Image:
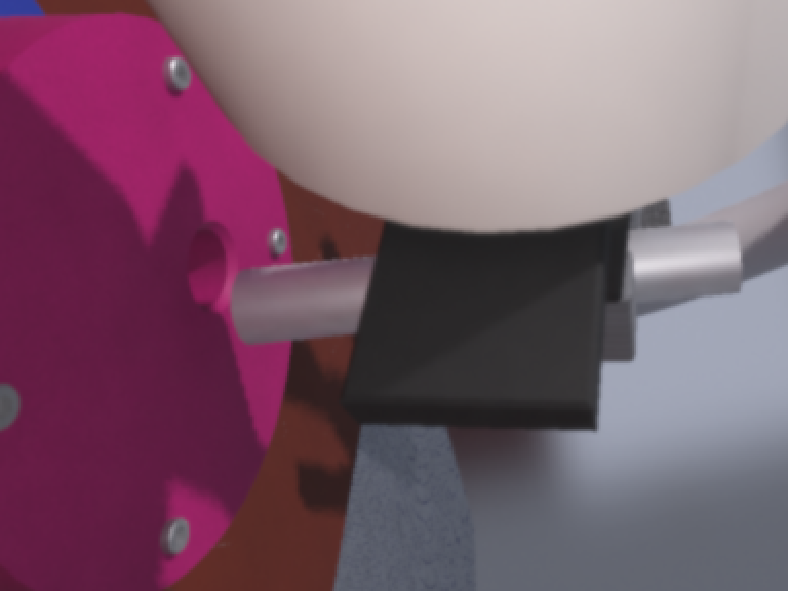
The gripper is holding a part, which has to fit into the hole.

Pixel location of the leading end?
(248, 306)

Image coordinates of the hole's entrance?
(214, 267)

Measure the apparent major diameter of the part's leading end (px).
76

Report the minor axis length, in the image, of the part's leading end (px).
34

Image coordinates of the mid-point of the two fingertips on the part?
(580, 278)

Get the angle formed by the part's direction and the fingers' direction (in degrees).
90

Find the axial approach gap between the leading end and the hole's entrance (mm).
8.2

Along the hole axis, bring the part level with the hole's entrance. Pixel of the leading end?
(201, 307)

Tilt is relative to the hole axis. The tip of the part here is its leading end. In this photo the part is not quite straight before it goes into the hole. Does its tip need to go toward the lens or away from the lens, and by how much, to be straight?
Away from the lens, 3°

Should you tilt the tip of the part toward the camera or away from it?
away

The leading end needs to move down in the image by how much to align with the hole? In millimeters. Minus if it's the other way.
-7.1

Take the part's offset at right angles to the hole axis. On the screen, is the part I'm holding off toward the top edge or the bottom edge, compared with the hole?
bottom

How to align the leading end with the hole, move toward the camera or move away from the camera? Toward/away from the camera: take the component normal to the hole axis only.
away

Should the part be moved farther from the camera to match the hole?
Yes

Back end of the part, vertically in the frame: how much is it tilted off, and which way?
4°, up

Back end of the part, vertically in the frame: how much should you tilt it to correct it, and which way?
4°, down

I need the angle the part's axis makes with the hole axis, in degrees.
5
